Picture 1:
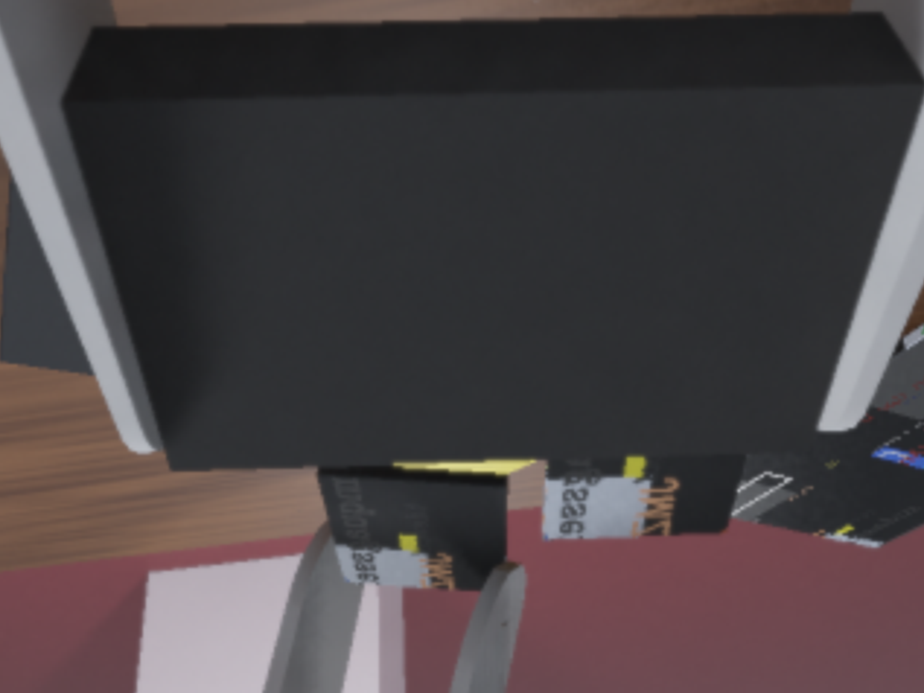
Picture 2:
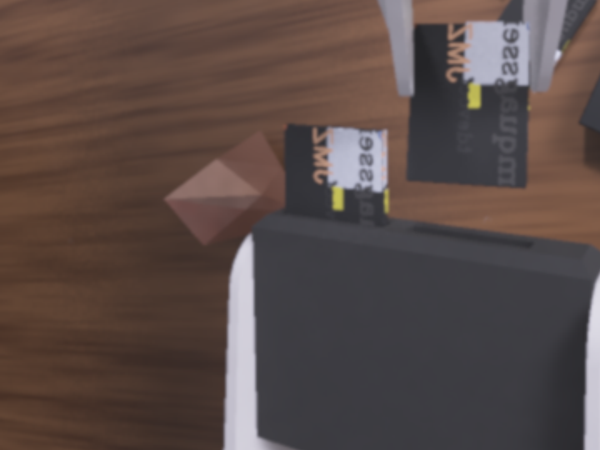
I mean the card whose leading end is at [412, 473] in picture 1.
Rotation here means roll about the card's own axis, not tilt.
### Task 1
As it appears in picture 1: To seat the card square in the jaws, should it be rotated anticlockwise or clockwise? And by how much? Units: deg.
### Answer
clockwise, 16°

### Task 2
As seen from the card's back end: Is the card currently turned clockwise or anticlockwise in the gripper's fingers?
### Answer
clockwise

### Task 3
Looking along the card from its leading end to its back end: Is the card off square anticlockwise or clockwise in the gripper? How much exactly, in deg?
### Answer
anticlockwise, 16°

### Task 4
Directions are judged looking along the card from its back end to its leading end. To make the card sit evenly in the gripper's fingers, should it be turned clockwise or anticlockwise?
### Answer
anticlockwise
